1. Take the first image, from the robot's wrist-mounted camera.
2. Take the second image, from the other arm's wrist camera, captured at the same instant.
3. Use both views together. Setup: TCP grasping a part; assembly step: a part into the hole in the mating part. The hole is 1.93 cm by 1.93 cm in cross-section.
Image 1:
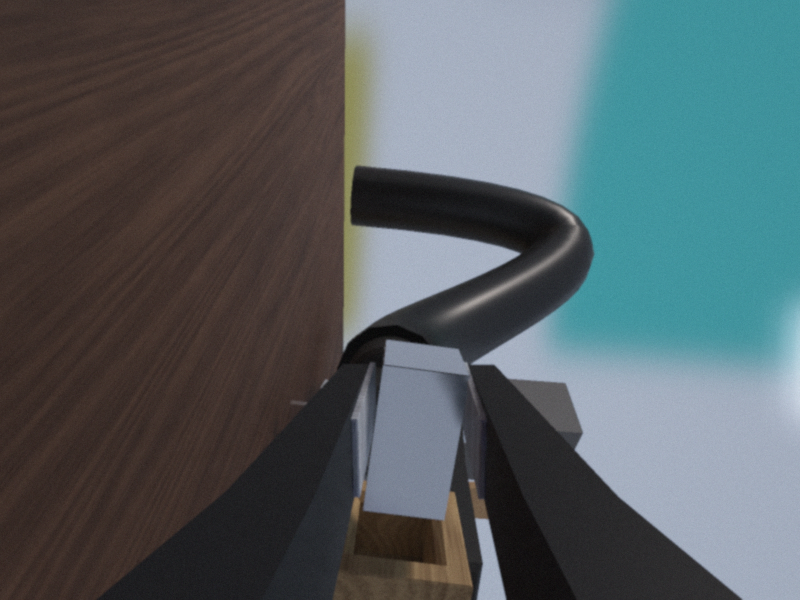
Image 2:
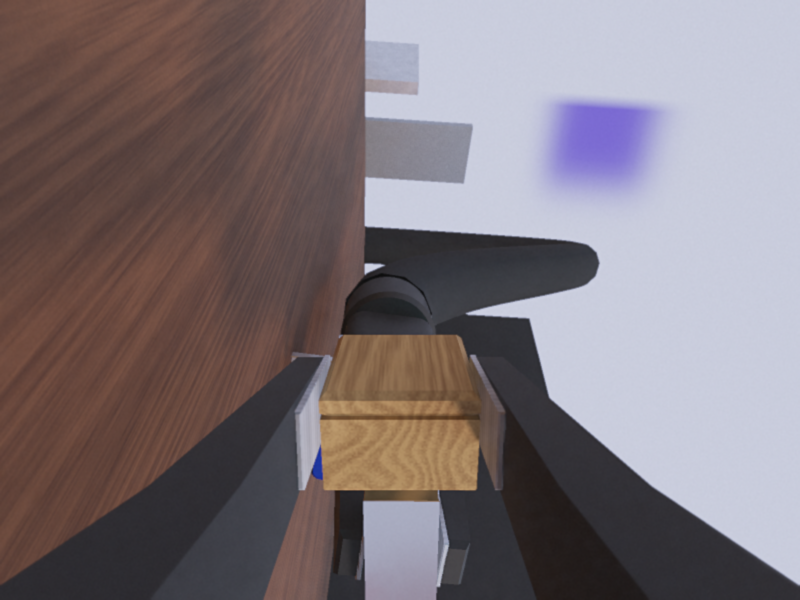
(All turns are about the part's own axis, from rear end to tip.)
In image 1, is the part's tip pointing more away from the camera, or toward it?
Away
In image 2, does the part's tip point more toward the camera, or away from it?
Toward
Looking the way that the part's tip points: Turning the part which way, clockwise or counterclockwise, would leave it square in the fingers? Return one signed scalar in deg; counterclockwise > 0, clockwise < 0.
-2
